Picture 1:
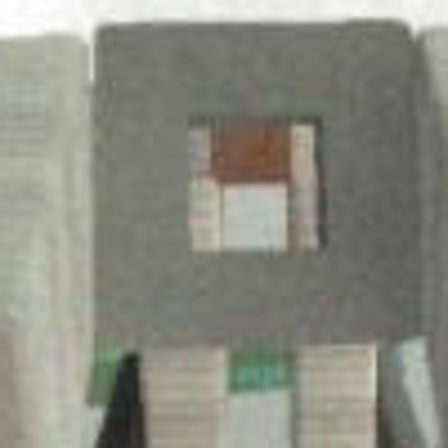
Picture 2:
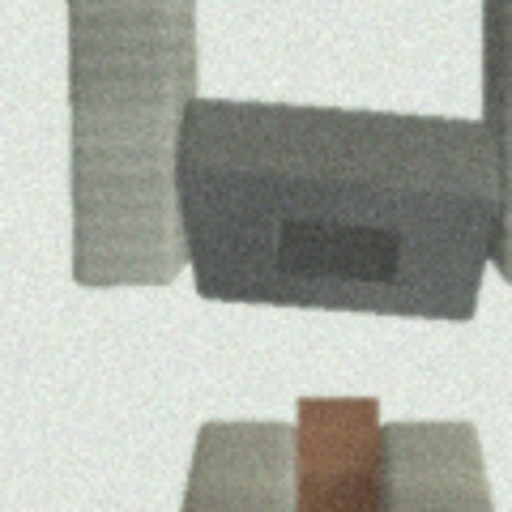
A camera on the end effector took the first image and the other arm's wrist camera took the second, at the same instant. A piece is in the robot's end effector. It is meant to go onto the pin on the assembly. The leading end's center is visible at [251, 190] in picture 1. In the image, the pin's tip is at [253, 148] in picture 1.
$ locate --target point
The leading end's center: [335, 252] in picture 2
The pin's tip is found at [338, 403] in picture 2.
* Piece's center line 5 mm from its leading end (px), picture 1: [256, 183]
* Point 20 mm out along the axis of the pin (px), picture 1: [252, 167]
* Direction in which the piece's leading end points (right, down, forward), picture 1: [-0.07, 0.20, 0.98]
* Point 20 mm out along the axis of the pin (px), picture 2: [338, 161]
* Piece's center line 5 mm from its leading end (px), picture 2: [341, 196]
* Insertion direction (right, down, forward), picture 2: [0.00, 0.99, -0.13]
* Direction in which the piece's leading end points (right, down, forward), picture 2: [-0.09, 0.94, -0.33]
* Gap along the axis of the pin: 12 mm
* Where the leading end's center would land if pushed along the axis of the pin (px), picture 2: [335, 399]
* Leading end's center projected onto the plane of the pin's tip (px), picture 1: [251, 178]
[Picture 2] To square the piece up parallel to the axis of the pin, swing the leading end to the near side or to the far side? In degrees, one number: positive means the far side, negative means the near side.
11.7
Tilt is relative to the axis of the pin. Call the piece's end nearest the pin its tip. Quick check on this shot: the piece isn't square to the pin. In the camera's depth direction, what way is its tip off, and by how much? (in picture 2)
Toward the camera, 11.7°
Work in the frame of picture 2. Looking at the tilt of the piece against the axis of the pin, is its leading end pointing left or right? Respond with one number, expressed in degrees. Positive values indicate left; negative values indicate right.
5.1
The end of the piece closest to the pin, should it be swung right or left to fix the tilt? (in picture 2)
It should be swung right.
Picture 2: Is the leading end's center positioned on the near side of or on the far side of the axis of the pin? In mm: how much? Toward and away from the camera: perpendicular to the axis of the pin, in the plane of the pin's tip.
2 mm to the near side
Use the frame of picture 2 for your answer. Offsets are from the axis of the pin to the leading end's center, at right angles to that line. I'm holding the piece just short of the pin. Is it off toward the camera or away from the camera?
It's off toward the camera.
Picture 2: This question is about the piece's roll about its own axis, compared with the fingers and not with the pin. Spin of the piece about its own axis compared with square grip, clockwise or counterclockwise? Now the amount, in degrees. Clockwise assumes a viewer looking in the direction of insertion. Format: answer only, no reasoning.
0.5° counterclockwise
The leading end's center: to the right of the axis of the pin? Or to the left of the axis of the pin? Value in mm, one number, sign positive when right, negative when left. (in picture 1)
0
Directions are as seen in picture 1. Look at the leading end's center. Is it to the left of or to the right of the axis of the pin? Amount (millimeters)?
0 mm
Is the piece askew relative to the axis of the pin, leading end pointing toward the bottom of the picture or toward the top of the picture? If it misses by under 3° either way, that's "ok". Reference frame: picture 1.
Down
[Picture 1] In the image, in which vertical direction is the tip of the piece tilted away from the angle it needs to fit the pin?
Down
